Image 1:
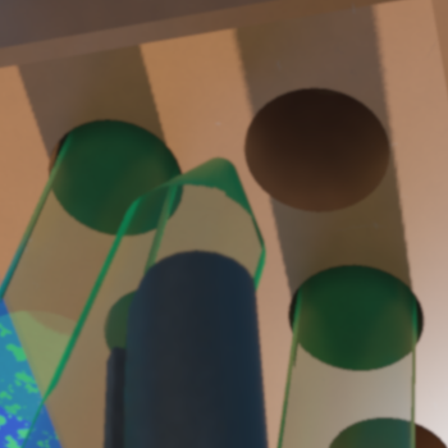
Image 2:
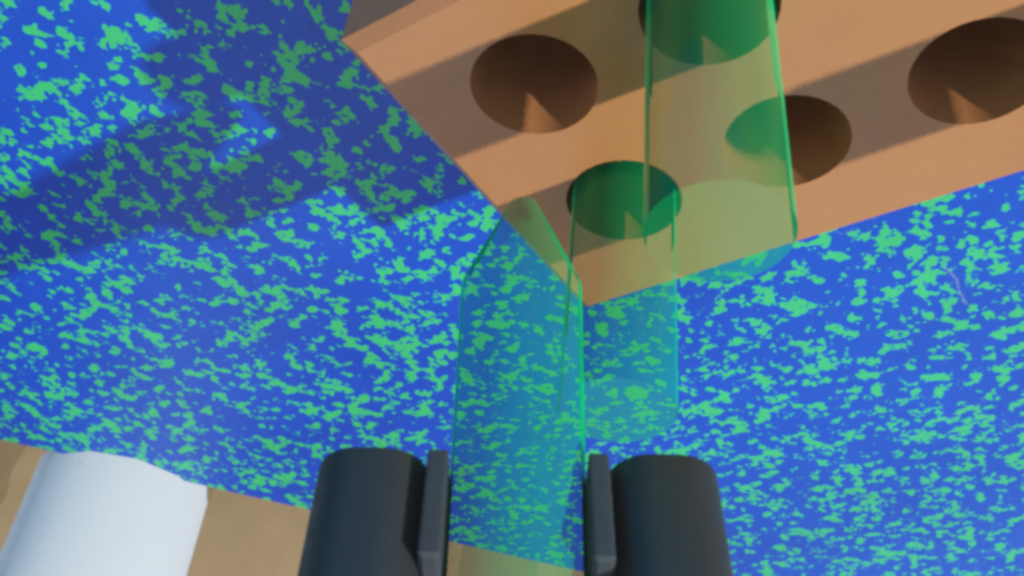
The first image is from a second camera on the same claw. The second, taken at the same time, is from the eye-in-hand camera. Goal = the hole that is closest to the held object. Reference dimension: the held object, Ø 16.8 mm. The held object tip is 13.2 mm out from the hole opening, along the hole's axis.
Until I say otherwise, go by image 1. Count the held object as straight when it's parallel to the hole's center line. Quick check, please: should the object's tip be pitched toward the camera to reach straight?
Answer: No

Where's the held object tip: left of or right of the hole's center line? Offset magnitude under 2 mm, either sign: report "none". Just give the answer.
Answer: left

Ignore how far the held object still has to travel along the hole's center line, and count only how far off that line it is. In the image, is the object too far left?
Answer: Yes

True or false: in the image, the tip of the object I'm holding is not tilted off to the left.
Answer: True

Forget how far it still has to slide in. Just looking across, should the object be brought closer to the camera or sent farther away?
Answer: farther away

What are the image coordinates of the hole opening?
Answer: (316, 151)

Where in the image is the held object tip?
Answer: (220, 171)

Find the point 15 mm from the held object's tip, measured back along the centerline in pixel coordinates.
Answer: (193, 245)

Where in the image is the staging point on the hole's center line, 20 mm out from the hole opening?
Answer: (303, 238)

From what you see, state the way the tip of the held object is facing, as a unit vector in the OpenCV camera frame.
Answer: [0.26, -0.56, 0.78]

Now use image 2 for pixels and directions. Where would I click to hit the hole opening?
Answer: (533, 86)

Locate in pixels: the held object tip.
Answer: (523, 205)

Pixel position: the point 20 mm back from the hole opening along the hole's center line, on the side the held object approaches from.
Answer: (522, 184)

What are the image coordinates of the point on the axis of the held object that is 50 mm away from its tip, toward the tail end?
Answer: (516, 526)

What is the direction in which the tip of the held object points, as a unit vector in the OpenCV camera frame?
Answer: [0.02, -0.82, 0.57]

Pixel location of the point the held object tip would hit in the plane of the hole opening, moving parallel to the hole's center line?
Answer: (530, 143)

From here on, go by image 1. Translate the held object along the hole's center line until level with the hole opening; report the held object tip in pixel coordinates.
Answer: (233, 118)

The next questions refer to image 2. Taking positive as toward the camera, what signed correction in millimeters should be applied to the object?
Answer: +12 mm

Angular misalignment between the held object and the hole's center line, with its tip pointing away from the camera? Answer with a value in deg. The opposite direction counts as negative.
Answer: -3

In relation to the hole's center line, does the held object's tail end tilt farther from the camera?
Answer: yes
